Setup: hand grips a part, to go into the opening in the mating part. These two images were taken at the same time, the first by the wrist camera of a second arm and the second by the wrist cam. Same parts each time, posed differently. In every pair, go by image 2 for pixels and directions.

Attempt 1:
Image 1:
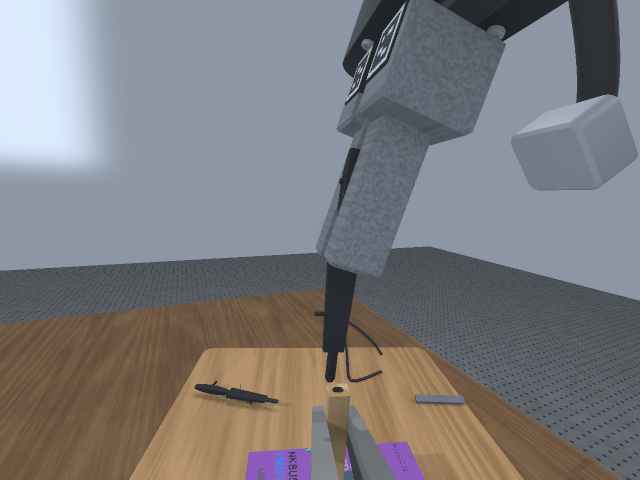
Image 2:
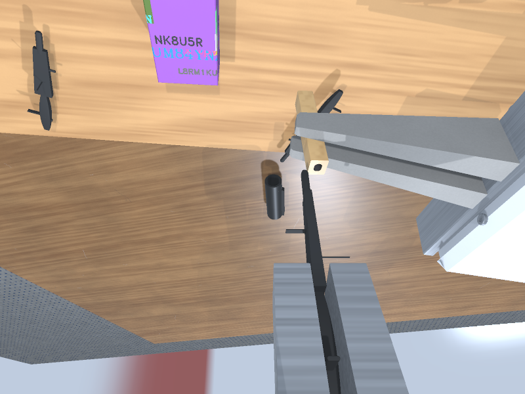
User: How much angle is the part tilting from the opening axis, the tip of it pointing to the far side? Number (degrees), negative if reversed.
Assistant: +4.1
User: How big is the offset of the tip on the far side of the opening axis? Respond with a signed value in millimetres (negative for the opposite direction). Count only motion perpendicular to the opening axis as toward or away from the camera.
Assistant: +0.8
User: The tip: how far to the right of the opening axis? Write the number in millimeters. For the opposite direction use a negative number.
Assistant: -5.3
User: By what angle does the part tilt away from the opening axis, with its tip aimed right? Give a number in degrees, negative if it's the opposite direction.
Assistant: +2.3
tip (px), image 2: [304, 172]
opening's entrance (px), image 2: [317, 167]
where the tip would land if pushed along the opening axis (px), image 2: [304, 171]
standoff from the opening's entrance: 0.3 mm

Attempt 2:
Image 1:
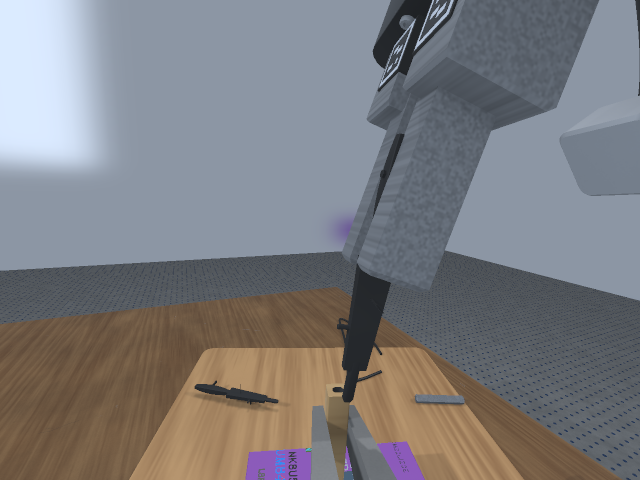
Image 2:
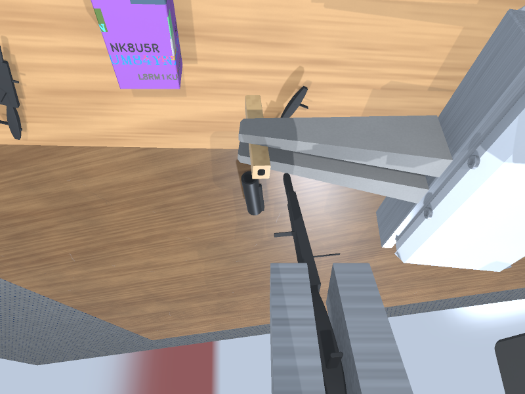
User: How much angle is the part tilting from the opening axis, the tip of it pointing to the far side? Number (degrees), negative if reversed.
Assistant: +6.6
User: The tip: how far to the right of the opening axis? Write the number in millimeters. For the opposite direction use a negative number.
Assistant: +9.3
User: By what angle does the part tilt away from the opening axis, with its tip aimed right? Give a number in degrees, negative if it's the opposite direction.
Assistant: -1.6
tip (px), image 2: [286, 175]
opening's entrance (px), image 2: [261, 172]
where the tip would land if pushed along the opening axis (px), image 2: [284, 169]
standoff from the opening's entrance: 3.0 mm

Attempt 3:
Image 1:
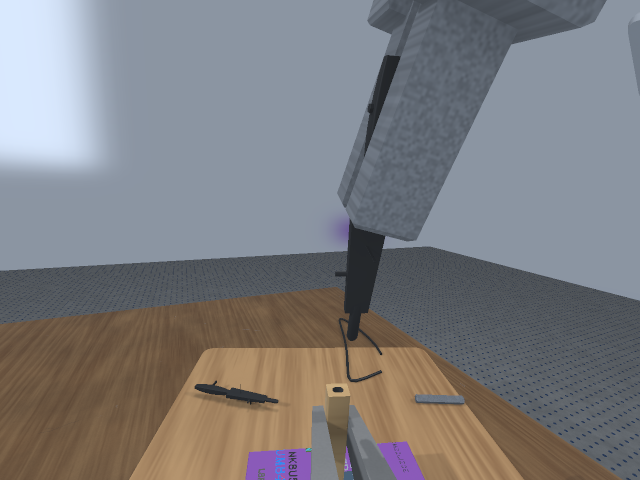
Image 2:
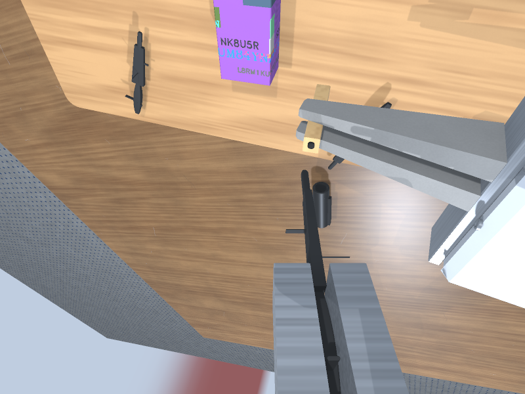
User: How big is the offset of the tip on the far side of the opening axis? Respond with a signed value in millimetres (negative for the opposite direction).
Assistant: -3.6
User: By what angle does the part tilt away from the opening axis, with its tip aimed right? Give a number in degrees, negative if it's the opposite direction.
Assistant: -13.3
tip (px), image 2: [304, 172]
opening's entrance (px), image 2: [311, 145]
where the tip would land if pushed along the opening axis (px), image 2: [311, 138]
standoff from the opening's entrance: 20.1 mm

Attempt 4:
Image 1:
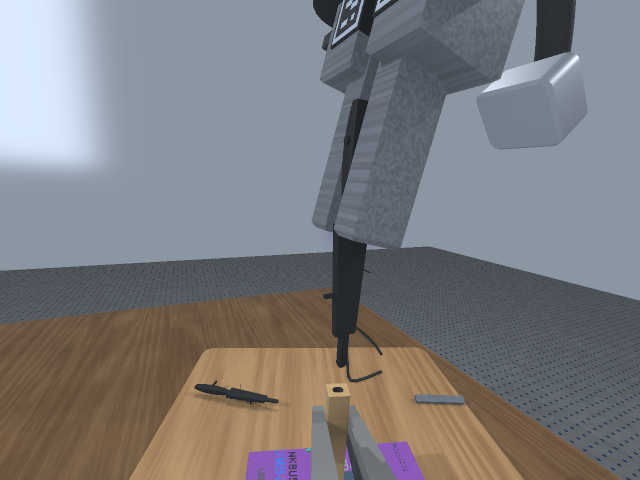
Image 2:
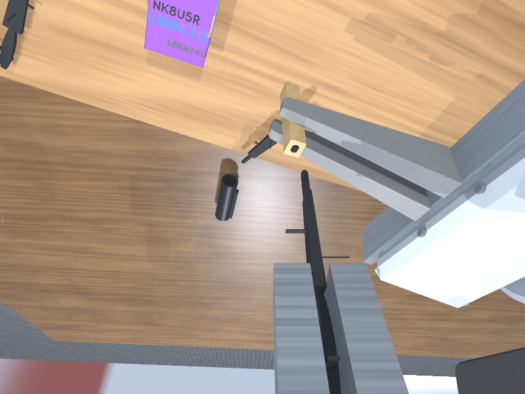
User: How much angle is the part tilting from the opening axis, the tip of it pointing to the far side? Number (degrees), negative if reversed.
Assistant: 0.0
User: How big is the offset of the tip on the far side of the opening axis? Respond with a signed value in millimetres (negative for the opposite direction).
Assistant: +1.6
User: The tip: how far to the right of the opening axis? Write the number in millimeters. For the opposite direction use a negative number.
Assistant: +2.8
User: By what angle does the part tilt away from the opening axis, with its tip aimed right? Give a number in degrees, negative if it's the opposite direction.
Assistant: 0.0
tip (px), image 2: [304, 172]
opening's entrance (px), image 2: [294, 148]
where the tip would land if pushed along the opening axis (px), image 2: [301, 151]
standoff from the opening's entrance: 11.9 mm
